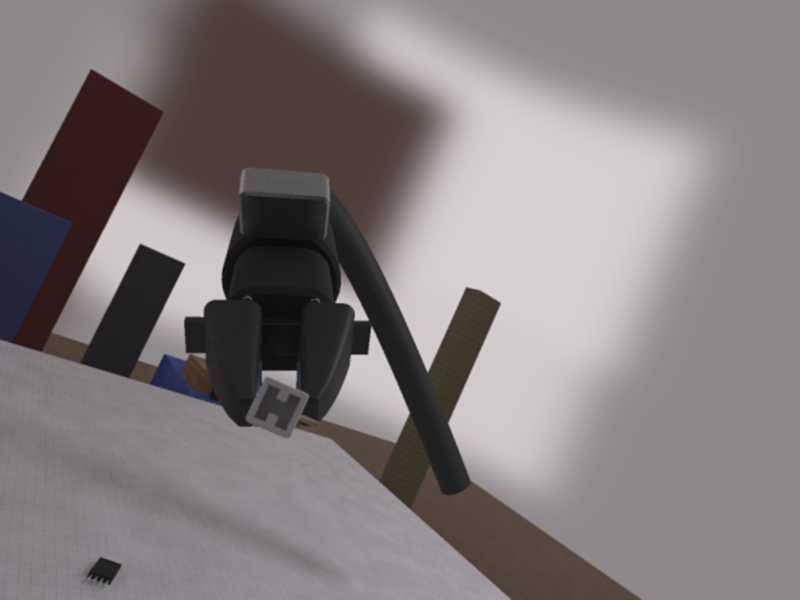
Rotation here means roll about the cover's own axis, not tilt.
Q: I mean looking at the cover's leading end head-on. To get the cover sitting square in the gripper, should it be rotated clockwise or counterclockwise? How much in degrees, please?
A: 24° counterclockwise

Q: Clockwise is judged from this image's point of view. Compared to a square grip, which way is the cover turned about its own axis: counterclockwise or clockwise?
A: clockwise
